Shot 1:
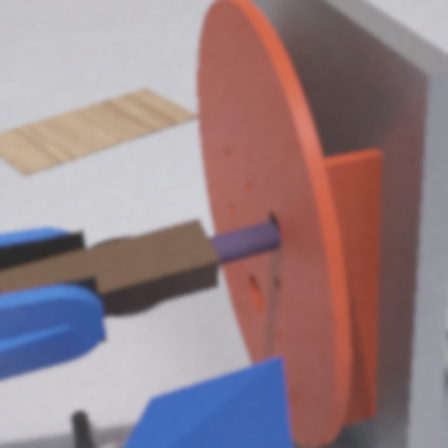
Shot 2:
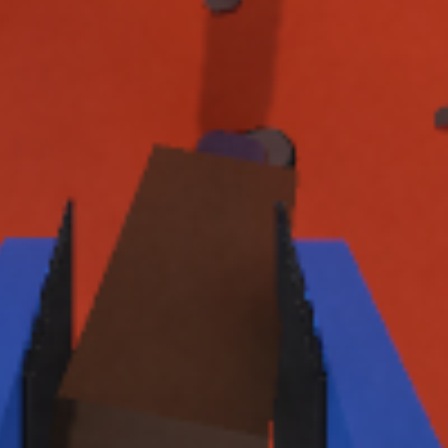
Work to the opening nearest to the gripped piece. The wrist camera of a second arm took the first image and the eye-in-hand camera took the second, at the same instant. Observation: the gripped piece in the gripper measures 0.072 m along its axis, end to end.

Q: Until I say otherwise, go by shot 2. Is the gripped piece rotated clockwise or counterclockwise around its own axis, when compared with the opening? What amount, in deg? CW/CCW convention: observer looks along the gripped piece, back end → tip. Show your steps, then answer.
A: Across its tip, its midline runs from (199, 149) to (263, 160)
Matched to the opening, that would run from (199, 160) to (262, 149)
So it's rolled about 20° clockwise
Final answer: Clockwise, 20 degrees

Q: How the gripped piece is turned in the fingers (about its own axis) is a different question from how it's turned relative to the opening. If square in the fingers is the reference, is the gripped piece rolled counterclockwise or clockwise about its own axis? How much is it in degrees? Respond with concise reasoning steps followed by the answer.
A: Across its tip, its midline runs from (199, 149) to (263, 160)
Square in the fingers, that would run from (199, 153) to (263, 156)
So it's rolled about 8° clockwise
Final answer: Clockwise, 8 degrees

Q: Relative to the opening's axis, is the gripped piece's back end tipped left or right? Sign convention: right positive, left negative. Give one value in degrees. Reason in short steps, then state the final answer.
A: Tip at (231, 155)
50 mm back along its center line: (186, 345)
If it were straight, that would be at (256, 331)
The difference has a component of 71.6 px left
At about 12.68 px/mm, that's 71.6 / 12.68 = 5.6 mm
Its back end leans asin(5.6 / 50) = 6° that way, so its tip points right
Final answer: -6

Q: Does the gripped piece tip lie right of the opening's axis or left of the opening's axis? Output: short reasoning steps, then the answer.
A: Tip at (231, 155), opening at (255, 159)
Gap along the axis ≈ 0.6 mm
Pushed straight in, it lands at (231, 153)
Its miss has a component of 22.8 px left
Scale that way ≈ 8.61 px/mm
Offset = 22.8 / 8.61 = 2.6 mm
Final answer: Left

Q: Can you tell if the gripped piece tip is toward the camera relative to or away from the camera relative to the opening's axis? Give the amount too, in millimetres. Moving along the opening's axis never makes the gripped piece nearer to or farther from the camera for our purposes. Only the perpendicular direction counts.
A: Toward, 1.2 mm
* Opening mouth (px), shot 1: (274, 225)
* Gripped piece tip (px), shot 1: (275, 234)
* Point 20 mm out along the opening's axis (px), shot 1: (202, 240)
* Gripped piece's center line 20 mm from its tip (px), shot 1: (205, 253)
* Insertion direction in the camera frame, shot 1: [0.95, -0.21, 0.24]
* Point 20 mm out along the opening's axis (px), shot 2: (266, 215)
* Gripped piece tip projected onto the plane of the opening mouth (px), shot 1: (277, 234)

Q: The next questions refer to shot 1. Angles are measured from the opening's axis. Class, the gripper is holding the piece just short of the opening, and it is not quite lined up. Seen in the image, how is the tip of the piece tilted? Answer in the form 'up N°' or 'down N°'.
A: up 3°

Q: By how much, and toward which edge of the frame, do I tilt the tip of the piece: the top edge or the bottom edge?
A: 3° toward the bottom edge
